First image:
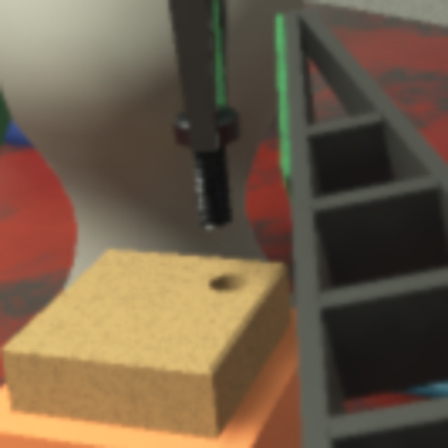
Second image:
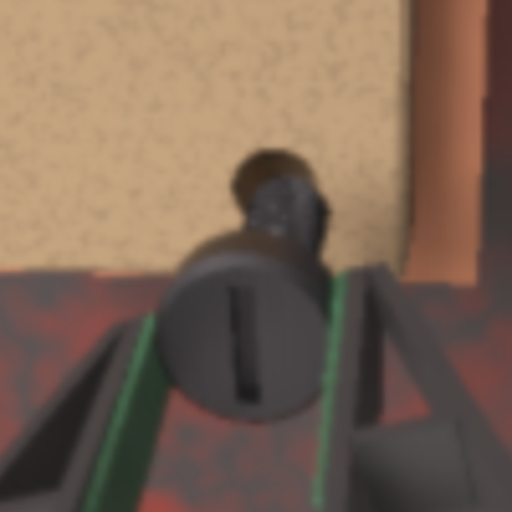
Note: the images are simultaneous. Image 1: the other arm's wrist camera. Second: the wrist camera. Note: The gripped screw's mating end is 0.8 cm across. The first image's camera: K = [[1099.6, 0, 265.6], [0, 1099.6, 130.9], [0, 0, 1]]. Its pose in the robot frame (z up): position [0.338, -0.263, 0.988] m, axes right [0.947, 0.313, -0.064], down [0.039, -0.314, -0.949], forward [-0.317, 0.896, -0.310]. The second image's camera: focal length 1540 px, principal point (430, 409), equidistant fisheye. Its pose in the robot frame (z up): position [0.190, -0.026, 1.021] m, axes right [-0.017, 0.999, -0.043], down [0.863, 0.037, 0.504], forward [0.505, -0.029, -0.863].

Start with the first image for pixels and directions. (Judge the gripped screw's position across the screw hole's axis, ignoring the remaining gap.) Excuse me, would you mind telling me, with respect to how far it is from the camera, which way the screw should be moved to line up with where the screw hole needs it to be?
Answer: Nearer the camera
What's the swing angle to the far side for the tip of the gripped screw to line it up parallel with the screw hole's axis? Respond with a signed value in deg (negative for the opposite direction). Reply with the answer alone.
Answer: -1
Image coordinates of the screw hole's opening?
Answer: (228, 282)
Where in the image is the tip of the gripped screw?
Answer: (216, 222)
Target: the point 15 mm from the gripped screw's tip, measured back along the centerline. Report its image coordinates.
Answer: (210, 161)
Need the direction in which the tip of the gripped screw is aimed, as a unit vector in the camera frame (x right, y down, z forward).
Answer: [0.07, 0.95, 0.32]
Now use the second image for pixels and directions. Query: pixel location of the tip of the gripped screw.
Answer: (290, 213)
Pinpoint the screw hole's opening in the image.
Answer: (275, 189)
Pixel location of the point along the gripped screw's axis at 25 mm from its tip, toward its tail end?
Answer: (248, 337)
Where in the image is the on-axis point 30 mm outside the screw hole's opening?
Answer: (229, 322)
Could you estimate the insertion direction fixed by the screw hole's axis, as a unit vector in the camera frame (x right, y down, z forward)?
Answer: [0.04, -0.50, 0.86]
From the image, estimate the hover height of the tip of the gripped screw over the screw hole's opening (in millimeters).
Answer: 14 mm
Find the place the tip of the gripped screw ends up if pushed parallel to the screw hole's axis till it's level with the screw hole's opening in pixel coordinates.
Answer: (307, 161)
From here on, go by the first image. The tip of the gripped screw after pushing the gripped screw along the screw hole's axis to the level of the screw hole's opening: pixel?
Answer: (220, 275)
